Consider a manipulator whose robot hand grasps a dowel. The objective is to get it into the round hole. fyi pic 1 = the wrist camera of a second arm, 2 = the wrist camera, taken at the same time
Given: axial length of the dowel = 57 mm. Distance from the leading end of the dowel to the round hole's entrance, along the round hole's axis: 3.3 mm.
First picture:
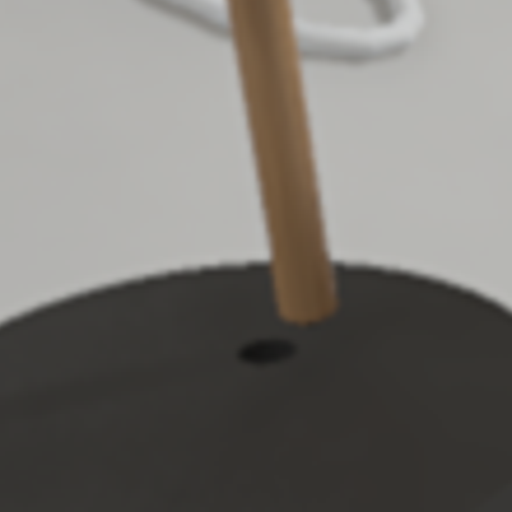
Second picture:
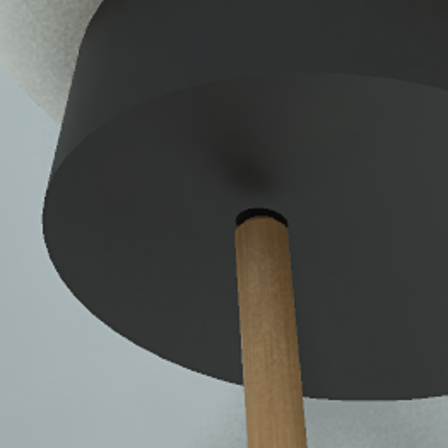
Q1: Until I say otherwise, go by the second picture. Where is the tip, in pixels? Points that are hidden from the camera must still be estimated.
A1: [260, 225]
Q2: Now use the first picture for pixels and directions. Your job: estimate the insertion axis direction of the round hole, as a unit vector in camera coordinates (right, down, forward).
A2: [0.12, 0.84, 0.53]
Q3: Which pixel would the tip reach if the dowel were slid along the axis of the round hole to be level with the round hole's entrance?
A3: [312, 344]
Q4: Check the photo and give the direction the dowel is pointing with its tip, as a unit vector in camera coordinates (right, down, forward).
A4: [0.15, 0.75, 0.64]
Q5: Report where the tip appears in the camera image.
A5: [309, 314]
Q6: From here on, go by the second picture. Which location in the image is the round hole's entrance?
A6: [261, 223]
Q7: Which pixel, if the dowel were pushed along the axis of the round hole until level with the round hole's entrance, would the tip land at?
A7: [262, 199]
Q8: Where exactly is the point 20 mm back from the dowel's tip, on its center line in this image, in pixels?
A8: [274, 407]
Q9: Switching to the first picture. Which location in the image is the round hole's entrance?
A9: [267, 351]
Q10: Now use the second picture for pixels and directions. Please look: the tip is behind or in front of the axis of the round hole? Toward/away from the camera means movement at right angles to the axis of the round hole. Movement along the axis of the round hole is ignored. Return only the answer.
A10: in front
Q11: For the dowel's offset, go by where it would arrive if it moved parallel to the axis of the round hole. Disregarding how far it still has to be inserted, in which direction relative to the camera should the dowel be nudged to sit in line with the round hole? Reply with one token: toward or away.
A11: away
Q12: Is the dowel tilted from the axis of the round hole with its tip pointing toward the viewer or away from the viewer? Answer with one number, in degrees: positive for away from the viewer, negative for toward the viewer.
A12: -3
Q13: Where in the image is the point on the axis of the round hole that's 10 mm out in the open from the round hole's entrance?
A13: [255, 302]
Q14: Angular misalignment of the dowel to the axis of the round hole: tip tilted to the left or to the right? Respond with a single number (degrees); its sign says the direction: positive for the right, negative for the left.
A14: -8
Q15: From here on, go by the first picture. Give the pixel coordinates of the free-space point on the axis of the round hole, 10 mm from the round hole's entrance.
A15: [255, 258]
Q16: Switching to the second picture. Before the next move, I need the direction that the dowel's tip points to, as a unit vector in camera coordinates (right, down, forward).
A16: [-0.02, -0.72, 0.70]
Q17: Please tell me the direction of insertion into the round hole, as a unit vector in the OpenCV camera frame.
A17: [0.12, -0.68, 0.72]
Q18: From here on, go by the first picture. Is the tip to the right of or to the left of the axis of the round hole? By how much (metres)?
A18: right, 0.005 m
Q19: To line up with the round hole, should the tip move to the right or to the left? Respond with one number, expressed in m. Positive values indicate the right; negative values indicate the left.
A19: -0.005
